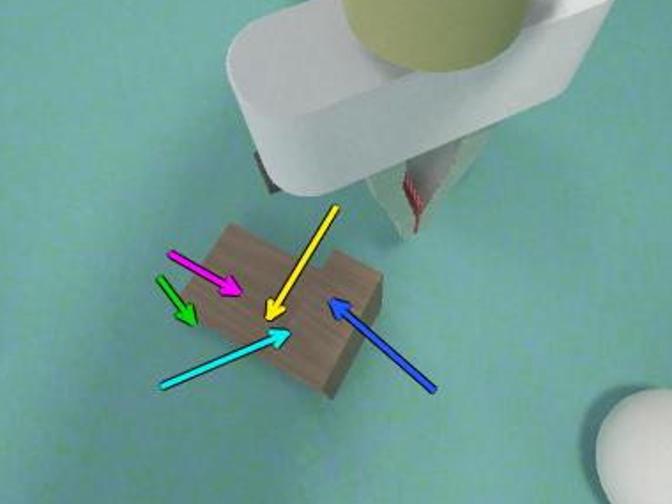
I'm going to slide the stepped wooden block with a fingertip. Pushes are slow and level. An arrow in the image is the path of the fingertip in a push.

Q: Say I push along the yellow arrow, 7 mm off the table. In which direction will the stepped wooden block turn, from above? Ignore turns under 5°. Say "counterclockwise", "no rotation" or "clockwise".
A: counterclockwise
